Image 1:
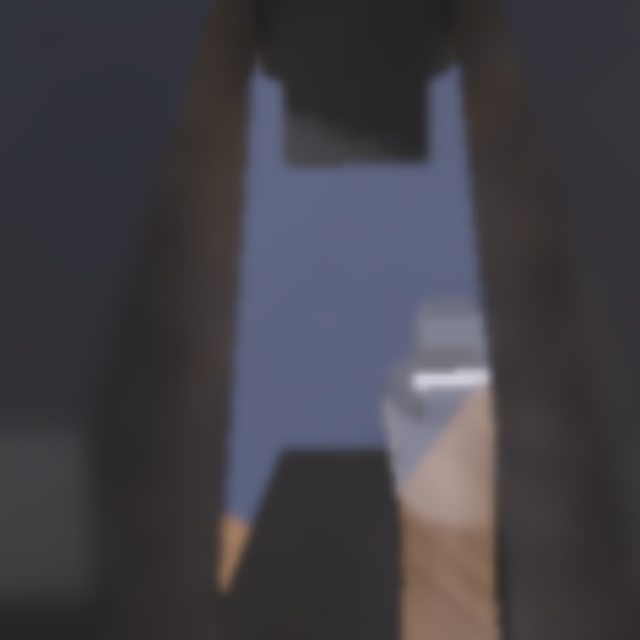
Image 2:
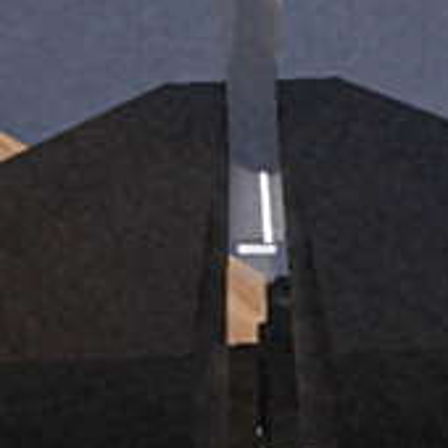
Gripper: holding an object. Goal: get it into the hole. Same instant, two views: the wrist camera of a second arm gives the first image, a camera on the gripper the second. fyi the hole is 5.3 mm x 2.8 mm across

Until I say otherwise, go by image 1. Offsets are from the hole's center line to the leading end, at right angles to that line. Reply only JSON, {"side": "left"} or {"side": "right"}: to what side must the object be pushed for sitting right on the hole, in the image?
{"side": "left"}

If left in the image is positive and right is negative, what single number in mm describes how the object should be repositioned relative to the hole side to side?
+6.0 mm

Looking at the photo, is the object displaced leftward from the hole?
No

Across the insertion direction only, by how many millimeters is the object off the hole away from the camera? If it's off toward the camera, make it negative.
-10.5 mm
